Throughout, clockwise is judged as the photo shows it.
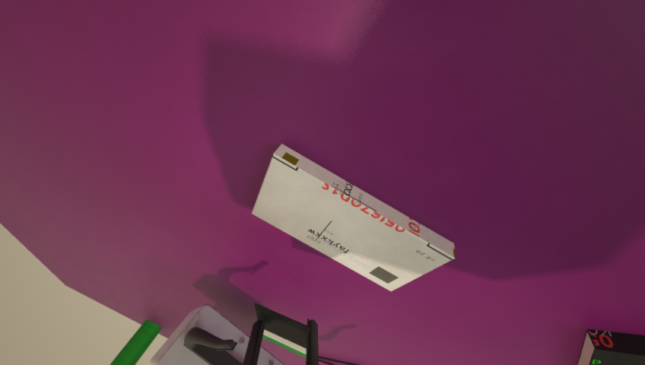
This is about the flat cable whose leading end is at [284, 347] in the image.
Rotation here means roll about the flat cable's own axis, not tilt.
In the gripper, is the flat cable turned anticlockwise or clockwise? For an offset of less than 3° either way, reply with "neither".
Clockwise

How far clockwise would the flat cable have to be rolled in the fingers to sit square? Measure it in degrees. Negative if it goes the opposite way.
-22.2
